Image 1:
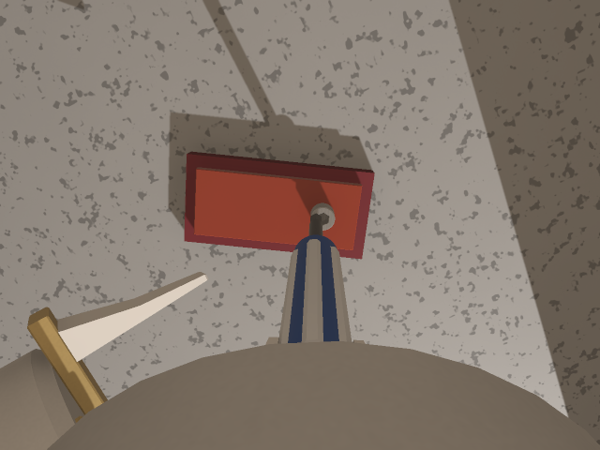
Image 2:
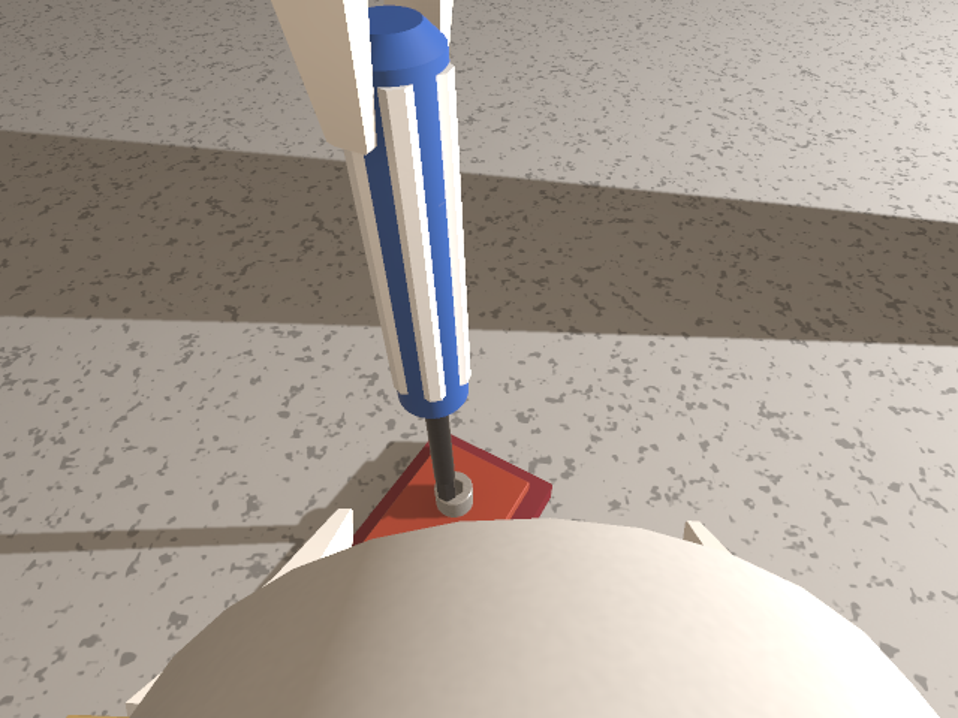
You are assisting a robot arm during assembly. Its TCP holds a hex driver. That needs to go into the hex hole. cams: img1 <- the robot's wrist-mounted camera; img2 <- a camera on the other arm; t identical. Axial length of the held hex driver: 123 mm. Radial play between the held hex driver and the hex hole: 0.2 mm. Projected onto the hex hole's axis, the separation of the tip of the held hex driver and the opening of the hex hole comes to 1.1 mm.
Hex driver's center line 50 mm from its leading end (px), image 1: (315, 258)
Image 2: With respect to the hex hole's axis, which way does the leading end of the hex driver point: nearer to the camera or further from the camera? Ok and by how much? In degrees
Further, 1°
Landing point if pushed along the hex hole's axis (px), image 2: (447, 495)
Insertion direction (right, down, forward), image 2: [-0.01, 0.66, 0.75]
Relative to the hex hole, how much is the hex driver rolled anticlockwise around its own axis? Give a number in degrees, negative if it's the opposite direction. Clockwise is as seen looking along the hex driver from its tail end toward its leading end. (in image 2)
4
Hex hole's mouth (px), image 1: (322, 219)
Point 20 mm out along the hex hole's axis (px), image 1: (324, 232)
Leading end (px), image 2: (447, 493)
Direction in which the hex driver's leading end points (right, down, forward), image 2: [0.00, 0.65, 0.76]
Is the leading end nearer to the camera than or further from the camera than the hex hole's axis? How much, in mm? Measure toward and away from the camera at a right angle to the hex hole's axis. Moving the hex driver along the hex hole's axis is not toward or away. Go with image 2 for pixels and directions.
Nearer, 2.5 mm
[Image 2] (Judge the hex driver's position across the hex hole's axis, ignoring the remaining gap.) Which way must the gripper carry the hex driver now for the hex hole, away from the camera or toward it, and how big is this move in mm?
Away from the camera, 2.5 mm.
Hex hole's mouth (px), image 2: (453, 487)
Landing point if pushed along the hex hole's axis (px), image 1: (315, 218)
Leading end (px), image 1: (315, 218)
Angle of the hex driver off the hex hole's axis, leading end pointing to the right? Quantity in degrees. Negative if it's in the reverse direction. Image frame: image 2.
0
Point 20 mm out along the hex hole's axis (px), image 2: (449, 448)
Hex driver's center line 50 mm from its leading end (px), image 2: (432, 382)
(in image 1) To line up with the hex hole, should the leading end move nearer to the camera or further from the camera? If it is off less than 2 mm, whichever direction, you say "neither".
neither
